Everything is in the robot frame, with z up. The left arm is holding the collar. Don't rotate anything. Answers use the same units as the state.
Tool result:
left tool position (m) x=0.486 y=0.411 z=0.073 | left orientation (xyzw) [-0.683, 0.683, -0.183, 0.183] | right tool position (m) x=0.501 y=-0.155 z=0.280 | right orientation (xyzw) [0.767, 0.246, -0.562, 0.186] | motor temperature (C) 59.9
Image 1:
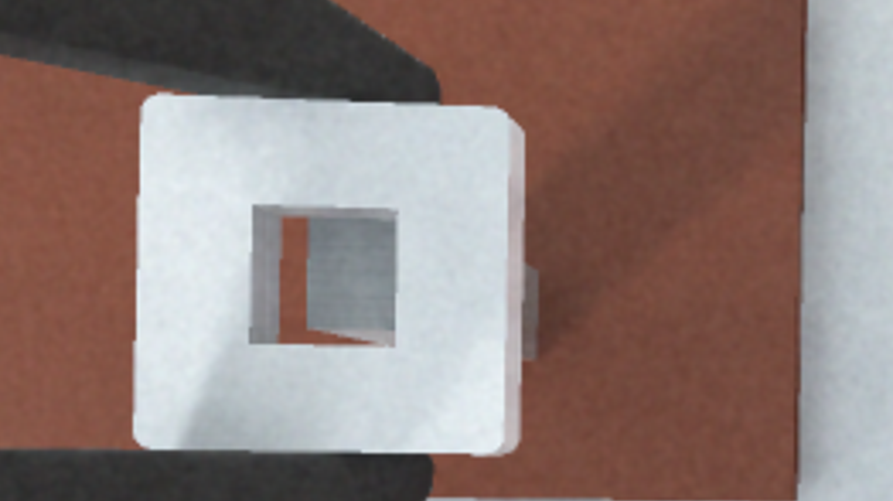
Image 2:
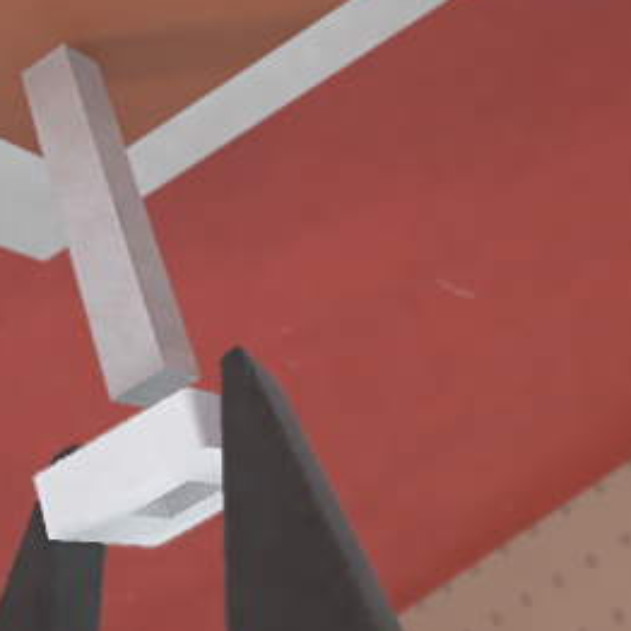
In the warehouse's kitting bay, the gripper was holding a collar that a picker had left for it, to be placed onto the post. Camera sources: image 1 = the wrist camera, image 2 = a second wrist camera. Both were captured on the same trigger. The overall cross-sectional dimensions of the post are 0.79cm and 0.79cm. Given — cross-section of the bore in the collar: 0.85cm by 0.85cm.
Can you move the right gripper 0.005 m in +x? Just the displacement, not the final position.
x=0.005 y=0.000 z=0.000

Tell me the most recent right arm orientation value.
[0.767, 0.246, -0.562, 0.186]
